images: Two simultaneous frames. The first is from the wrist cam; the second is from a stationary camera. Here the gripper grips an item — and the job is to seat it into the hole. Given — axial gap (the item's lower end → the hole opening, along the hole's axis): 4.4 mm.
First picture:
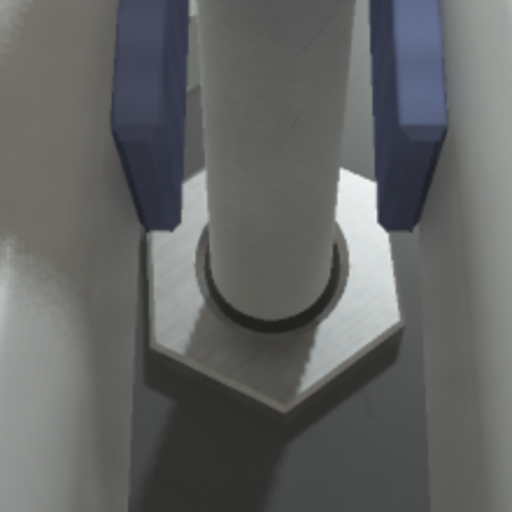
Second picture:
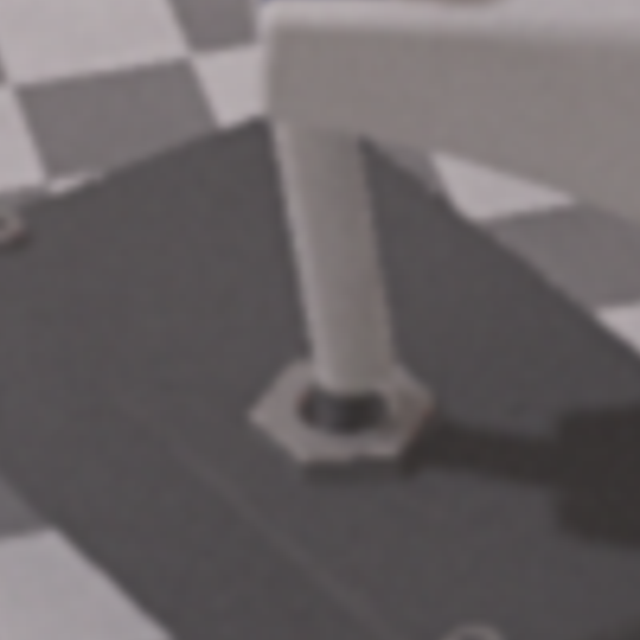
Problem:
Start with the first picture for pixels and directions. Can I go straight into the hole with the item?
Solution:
Not yet. Tilt the item's top 5.9° toward the viewer, pivoting on its leading end. Move the item 2 mm away from the viewer. Then slide it straight in.
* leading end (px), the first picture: (271, 260)
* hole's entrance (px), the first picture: (272, 261)
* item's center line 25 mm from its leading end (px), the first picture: (274, 63)
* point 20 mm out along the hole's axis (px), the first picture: (270, 148)
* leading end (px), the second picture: (357, 371)
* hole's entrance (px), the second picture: (344, 404)
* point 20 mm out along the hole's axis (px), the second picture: (337, 252)
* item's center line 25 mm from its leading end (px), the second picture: (323, 178)
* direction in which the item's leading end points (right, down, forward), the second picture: [0.12, 0.75, 0.65]
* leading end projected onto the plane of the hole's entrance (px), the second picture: (358, 404)
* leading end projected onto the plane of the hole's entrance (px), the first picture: (271, 281)
